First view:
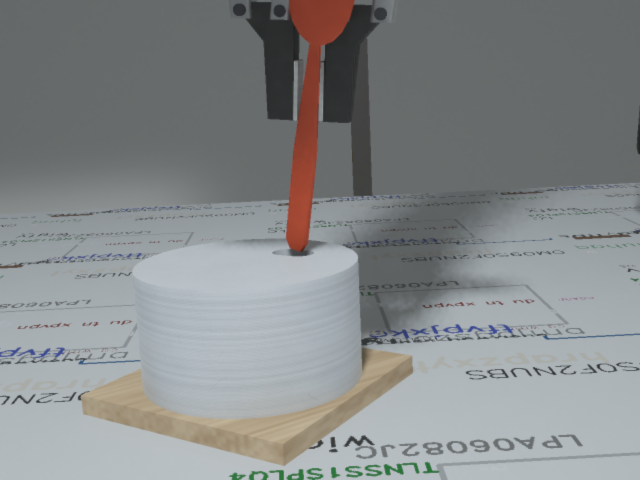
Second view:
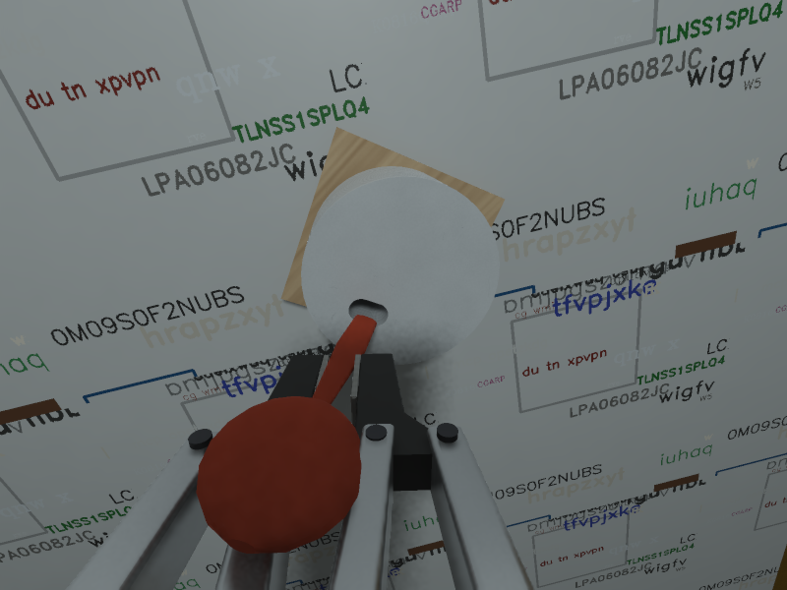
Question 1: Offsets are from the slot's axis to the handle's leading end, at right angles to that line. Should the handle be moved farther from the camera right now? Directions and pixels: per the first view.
No

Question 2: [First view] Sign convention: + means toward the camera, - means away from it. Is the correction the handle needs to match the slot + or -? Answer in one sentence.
The correction is +.

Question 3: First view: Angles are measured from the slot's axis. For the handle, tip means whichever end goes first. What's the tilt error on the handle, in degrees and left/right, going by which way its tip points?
7° left

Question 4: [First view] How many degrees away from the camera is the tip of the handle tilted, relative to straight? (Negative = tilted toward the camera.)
15°

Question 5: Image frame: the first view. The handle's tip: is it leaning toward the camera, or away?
away

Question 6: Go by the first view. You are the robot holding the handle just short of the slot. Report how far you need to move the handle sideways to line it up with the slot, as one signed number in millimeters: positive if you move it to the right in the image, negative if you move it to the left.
-1.3 mm

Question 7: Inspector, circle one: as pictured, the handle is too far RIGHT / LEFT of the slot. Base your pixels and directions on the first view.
Right

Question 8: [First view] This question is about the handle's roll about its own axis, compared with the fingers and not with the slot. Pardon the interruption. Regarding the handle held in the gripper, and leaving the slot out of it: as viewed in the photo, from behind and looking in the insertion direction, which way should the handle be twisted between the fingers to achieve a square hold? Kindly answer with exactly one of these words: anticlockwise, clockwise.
anticlockwise
